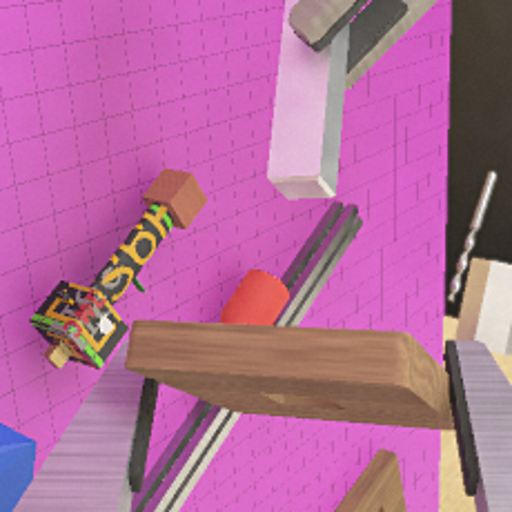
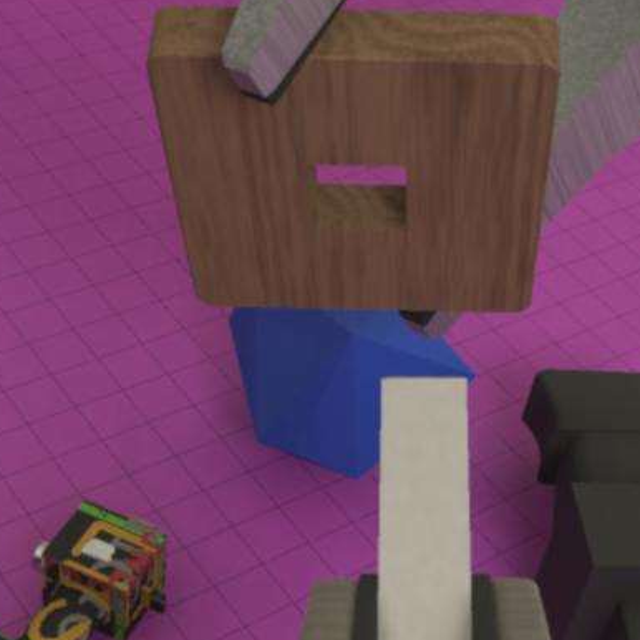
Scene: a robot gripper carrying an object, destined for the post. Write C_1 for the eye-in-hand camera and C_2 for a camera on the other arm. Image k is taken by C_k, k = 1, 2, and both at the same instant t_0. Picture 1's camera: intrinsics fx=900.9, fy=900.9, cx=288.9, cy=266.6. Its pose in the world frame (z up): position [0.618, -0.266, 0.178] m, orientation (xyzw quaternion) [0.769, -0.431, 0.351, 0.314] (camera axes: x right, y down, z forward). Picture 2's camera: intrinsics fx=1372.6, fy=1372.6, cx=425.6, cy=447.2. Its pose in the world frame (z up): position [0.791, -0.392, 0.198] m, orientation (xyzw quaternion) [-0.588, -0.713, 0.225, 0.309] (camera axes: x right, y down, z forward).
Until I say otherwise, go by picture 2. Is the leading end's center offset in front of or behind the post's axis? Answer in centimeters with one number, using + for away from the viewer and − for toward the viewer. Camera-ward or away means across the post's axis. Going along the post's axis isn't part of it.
-0.1
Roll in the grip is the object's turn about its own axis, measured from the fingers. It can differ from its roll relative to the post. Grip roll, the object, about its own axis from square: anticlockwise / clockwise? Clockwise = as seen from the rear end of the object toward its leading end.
anticlockwise
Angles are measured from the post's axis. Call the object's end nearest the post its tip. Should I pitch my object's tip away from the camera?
Yes.
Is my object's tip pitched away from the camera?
No.
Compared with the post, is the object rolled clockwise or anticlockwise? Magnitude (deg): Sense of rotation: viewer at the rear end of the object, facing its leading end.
anticlockwise, 1 degree
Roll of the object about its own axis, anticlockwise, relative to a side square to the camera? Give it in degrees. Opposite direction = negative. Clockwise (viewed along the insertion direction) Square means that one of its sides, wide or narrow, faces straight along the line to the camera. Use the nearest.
-4
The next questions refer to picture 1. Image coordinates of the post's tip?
(301, 190)
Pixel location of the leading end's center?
(309, 357)
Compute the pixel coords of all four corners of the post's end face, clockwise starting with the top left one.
(271, 182), (316, 180), (330, 197), (287, 199)
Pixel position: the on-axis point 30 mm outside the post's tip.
(285, 357)
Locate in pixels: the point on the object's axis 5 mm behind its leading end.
(305, 385)
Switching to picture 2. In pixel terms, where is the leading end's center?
(358, 198)
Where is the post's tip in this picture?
(424, 395)
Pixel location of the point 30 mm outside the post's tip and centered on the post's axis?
(423, 195)
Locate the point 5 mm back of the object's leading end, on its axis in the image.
(360, 169)
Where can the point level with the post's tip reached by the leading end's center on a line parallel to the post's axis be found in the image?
(353, 389)
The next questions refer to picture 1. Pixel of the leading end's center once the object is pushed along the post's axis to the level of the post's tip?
(322, 205)
